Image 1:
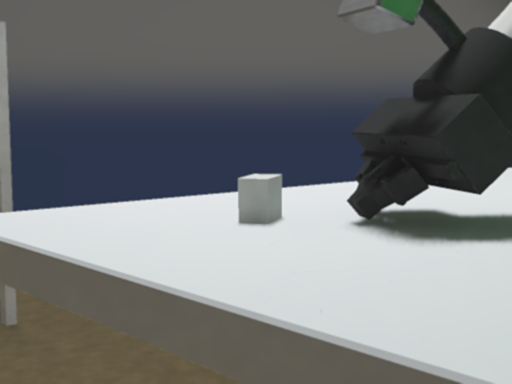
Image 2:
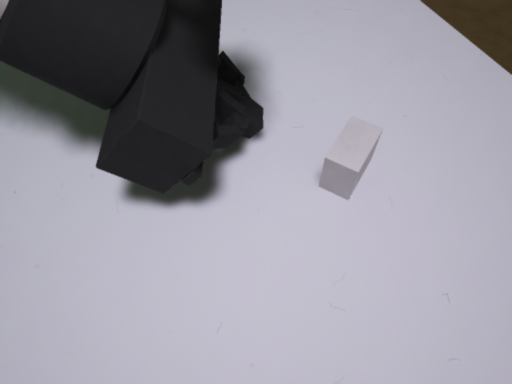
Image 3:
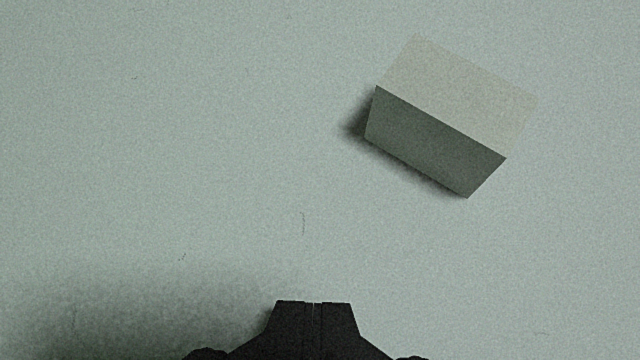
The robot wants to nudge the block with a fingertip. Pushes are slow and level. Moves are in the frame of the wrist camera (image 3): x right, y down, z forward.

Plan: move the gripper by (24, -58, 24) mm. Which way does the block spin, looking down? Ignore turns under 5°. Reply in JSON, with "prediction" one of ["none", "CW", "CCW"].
{"prediction": "CW"}
